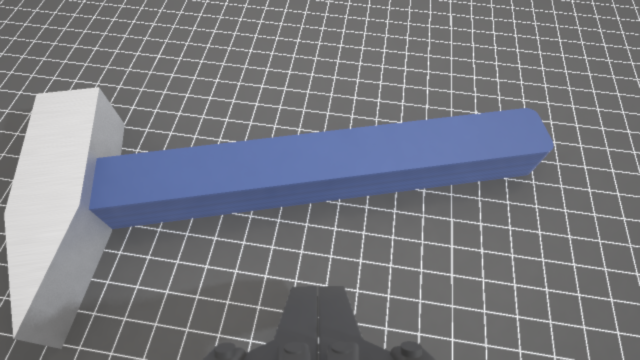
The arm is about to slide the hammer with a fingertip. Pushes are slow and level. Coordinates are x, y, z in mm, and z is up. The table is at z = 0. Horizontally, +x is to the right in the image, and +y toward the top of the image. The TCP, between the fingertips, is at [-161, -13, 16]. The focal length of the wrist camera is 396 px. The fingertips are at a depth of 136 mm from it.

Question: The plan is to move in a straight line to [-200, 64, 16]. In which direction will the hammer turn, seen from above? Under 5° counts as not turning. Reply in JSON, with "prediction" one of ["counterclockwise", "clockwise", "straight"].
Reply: {"prediction": "counterclockwise"}

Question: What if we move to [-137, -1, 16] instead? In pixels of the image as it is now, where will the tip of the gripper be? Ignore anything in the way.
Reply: [385, 271]
